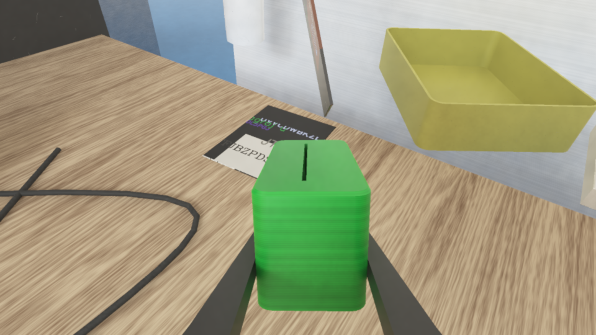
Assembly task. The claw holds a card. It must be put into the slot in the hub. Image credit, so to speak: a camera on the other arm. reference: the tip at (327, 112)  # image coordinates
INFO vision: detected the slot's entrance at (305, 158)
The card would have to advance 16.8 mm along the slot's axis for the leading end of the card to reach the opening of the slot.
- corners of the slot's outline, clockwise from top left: (304, 144), (307, 144), (306, 179), (301, 179)
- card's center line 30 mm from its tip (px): (311, 25)
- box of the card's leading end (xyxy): [324, 105, 333, 116]
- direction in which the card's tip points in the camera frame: [0.19, 0.98, 0.10]
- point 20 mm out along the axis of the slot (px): (304, 103)
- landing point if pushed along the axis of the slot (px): (327, 158)
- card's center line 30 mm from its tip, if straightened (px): (328, 19)
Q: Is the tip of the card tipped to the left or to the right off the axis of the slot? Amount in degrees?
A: right, 11°
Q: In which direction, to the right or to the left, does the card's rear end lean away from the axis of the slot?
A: left
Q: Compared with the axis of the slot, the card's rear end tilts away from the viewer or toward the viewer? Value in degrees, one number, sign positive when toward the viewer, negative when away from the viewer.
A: -10
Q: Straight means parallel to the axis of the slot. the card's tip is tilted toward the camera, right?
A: yes
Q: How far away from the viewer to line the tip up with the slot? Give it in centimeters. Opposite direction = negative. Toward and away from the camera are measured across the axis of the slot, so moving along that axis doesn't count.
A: 0.06
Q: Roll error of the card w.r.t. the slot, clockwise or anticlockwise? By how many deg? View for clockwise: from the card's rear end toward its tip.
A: 0°
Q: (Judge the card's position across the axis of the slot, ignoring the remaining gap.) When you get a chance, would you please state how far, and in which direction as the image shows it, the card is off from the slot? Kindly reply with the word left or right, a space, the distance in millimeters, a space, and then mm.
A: right 8.1 mm
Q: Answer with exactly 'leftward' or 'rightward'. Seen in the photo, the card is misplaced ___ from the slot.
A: rightward
